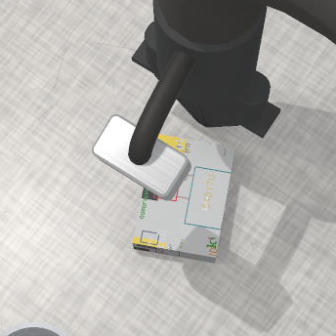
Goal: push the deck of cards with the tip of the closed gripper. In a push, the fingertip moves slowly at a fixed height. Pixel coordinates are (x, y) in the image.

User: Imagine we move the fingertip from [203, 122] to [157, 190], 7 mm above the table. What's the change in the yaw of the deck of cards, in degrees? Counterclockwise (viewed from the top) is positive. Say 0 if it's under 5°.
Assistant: 21
